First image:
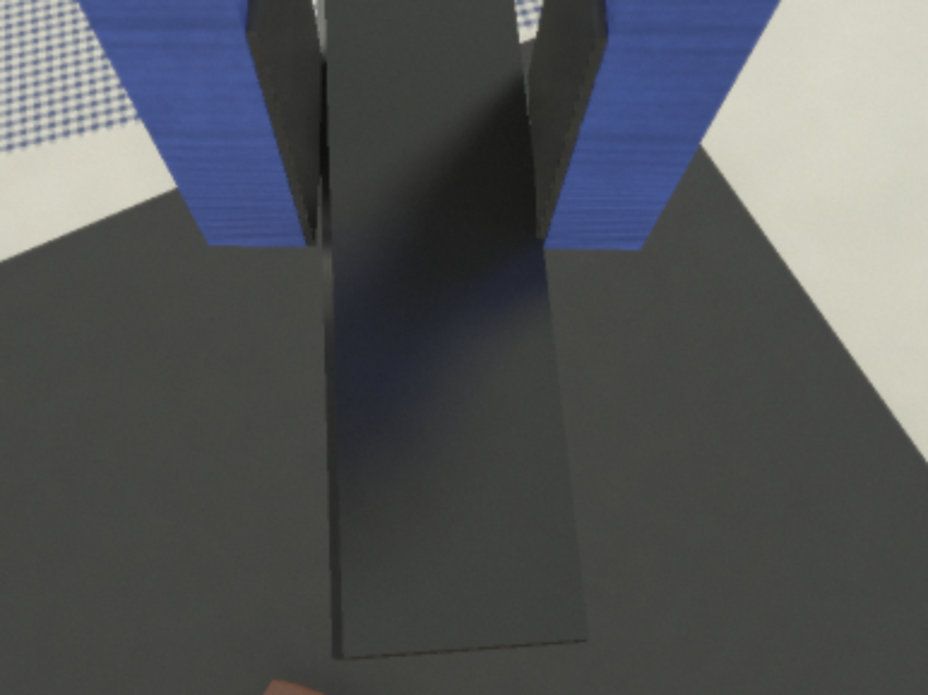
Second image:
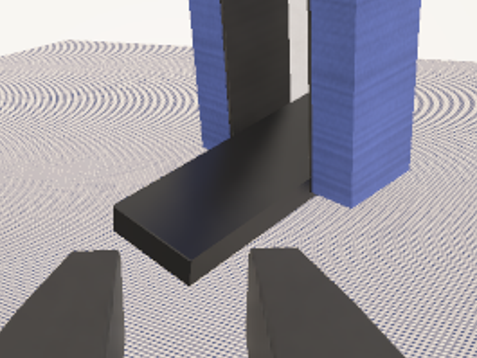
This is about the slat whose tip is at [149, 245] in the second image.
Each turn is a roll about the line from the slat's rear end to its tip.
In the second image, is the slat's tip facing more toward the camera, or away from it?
Toward
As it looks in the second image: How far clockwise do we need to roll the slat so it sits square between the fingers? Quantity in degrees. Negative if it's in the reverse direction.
-11.8
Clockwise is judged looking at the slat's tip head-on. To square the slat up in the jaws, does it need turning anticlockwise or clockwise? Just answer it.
Anticlockwise
